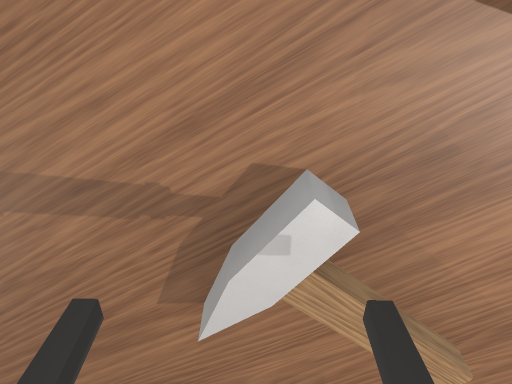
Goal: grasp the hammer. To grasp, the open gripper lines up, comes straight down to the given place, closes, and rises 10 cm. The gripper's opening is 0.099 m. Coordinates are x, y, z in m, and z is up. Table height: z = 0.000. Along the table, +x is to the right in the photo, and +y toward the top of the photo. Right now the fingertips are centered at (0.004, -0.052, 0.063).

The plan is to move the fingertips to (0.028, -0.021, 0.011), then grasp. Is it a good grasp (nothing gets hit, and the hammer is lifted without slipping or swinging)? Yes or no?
No

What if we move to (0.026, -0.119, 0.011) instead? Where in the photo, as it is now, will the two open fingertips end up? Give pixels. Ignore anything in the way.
(195, 319) and (361, 319)

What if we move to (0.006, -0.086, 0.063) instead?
(121, 364) and (355, 365)
